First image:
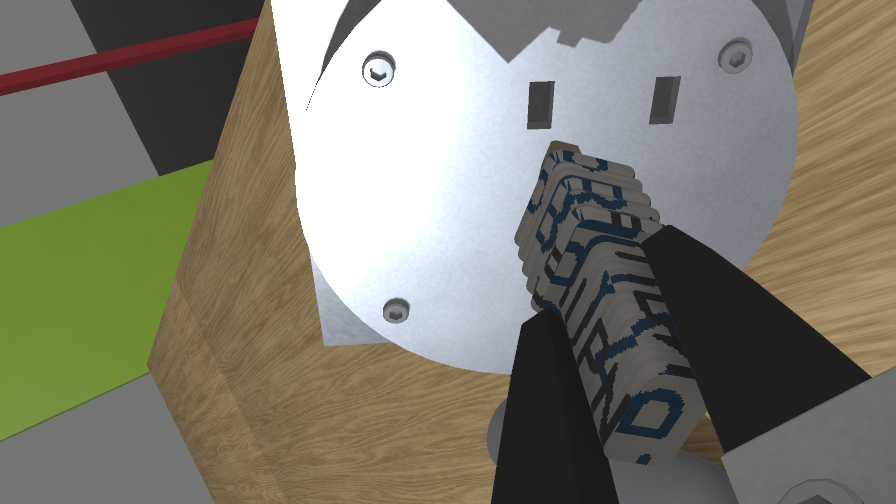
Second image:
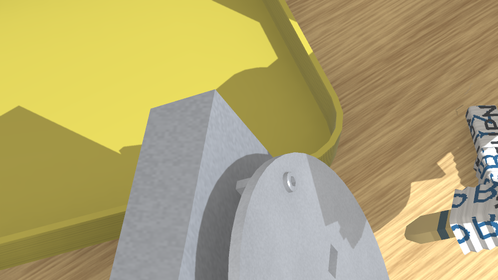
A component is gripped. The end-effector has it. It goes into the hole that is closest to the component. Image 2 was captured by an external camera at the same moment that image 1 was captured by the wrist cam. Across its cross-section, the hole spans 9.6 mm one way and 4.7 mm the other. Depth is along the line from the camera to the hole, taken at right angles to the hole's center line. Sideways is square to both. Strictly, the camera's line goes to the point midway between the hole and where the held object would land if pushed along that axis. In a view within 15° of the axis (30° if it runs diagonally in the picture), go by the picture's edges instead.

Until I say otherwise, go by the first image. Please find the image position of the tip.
(551, 153)
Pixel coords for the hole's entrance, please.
(540, 105)
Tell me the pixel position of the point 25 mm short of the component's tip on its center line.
(587, 243)
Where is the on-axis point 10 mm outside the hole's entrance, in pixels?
(550, 128)
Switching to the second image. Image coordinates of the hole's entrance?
(333, 261)
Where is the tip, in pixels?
(406, 232)
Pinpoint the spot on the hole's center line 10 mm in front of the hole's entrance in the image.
(363, 255)
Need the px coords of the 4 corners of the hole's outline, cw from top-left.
(330, 243), (337, 251), (335, 279), (328, 271)
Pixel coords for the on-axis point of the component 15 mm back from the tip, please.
(456, 222)
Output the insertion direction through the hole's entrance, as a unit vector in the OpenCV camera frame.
[-0.85, 0.23, 0.46]
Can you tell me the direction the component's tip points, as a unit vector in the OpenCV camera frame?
[-0.85, 0.23, 0.46]
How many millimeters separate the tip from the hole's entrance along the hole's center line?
25 mm
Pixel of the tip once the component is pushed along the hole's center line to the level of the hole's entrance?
(329, 248)
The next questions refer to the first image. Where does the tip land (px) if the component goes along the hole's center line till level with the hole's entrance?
(526, 92)
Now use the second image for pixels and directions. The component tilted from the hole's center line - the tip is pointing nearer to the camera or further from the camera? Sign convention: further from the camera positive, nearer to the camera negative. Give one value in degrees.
0
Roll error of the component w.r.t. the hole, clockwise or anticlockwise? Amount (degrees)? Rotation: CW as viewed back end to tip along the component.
Clockwise, 17°
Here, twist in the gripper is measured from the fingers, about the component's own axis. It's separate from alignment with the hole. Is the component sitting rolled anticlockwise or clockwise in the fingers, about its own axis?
Anticlockwise
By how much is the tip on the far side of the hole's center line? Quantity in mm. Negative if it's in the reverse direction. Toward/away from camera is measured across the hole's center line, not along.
-1
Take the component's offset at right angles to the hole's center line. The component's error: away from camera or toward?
Toward the camera.
